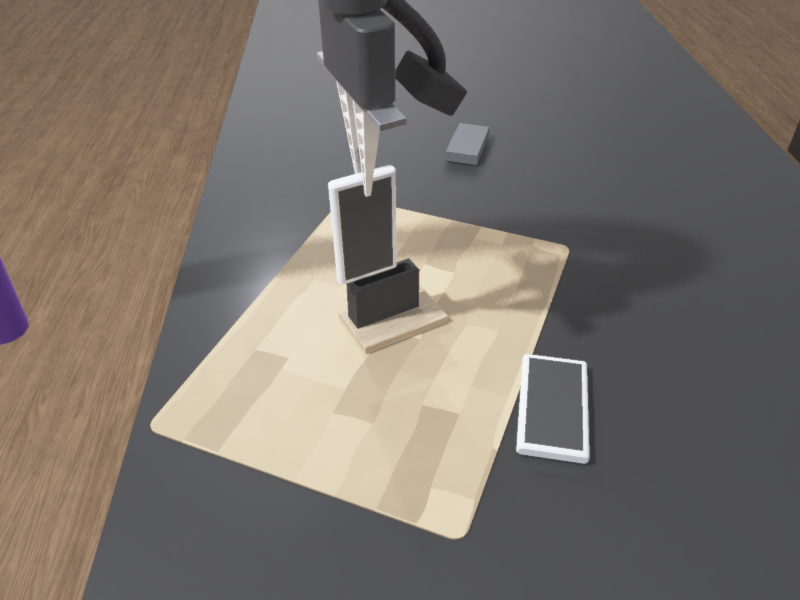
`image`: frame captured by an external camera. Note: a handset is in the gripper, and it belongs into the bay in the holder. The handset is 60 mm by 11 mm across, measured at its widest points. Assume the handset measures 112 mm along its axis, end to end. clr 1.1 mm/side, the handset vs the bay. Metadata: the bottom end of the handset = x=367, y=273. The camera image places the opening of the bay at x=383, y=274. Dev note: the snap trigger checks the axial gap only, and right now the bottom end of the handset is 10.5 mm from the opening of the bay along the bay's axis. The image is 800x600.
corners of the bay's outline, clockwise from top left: x=351, y=280, x=407, y=261, x=413, y=268, x=357, y=287
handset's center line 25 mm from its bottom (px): x=366, y=253
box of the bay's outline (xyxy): [351, 261, 413, 287]
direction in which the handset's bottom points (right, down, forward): [0.01, 0.71, 0.71]
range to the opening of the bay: 68.3 cm
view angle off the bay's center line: 52 degrees
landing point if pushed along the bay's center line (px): x=367, y=281

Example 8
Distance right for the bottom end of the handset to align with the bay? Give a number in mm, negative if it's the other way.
15.1

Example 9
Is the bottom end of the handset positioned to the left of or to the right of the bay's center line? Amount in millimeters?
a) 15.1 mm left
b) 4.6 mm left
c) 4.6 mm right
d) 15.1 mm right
a

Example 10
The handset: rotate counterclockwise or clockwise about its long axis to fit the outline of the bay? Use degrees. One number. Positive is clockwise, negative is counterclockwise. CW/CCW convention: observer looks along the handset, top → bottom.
-3

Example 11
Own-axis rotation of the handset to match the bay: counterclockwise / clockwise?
counterclockwise

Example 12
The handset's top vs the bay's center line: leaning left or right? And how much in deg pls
1 degree left

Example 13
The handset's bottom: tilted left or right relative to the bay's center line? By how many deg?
1 degree right

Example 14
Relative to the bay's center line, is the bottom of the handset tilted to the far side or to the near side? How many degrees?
4 degrees to the far side

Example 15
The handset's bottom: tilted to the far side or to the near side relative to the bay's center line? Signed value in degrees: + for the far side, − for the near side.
4

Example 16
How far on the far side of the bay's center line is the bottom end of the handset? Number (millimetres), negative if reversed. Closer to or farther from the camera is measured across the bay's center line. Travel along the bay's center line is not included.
-11.3

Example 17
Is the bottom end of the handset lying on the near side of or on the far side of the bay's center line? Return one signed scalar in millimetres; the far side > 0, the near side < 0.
-11.3
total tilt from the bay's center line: 5 degrees
